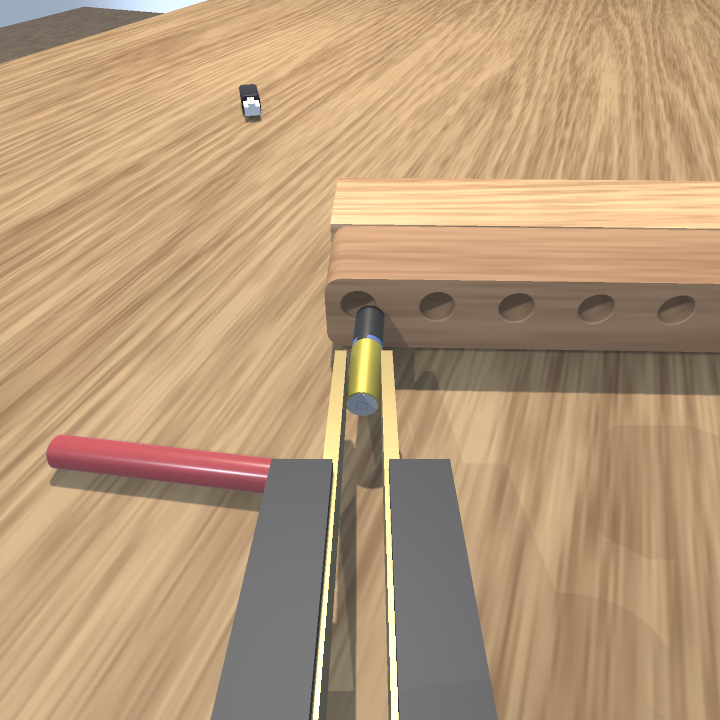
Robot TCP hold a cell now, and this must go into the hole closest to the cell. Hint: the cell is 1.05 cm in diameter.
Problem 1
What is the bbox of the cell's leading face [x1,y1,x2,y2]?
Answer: [356, 305, 384, 327]

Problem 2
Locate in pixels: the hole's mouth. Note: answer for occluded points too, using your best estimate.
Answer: (358, 306)

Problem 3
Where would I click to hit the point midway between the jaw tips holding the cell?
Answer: (363, 369)

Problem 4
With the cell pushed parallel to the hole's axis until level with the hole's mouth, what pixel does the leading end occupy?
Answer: (370, 311)

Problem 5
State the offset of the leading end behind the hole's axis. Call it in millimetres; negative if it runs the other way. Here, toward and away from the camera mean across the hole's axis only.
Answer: 2.2

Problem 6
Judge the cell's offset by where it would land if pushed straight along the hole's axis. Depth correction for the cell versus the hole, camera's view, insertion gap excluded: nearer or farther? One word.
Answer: nearer

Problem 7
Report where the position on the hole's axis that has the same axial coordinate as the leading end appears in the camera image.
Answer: (358, 310)
